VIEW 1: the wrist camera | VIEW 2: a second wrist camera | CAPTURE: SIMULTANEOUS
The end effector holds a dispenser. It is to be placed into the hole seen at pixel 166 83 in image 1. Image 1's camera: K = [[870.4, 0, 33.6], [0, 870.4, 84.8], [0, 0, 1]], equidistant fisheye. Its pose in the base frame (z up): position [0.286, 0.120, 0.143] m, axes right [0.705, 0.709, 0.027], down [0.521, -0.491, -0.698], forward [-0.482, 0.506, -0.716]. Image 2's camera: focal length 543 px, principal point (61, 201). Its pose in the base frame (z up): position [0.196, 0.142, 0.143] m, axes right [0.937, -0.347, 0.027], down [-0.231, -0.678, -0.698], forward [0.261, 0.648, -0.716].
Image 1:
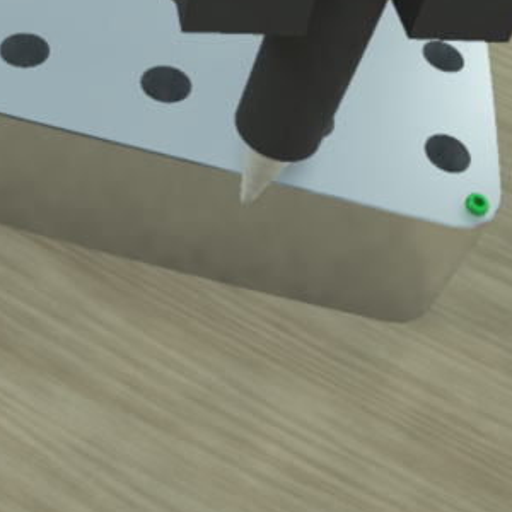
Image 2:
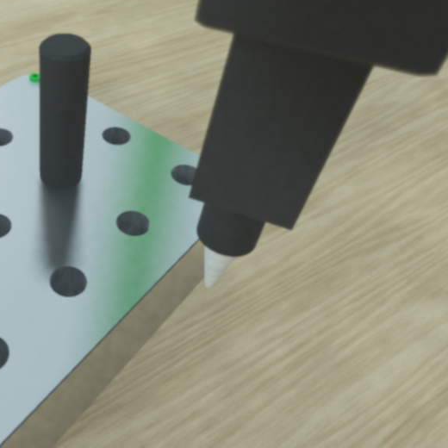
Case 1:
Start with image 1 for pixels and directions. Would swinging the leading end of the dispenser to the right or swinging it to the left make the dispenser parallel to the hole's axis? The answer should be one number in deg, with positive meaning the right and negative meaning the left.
3.6
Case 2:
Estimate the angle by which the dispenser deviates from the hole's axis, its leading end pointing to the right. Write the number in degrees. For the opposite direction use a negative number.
-3.6
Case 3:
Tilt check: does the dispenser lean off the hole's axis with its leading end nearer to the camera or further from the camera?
nearer
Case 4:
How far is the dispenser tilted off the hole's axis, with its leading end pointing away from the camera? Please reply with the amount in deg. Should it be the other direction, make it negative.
-1.5
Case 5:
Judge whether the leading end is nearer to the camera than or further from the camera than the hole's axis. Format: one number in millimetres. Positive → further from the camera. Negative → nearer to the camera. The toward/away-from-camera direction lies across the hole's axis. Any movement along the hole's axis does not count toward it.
-27.5
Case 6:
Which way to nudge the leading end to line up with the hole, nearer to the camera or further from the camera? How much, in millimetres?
further, 27.5 mm
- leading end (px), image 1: (245, 199)
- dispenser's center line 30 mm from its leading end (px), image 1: (308, 55)
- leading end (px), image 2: (208, 284)
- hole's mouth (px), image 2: (68, 281)
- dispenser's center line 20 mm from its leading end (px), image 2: (230, 222)
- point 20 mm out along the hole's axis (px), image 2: (71, 227)
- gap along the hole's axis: 7.6 mm
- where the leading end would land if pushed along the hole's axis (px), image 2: (201, 303)
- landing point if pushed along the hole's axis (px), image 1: (235, 228)
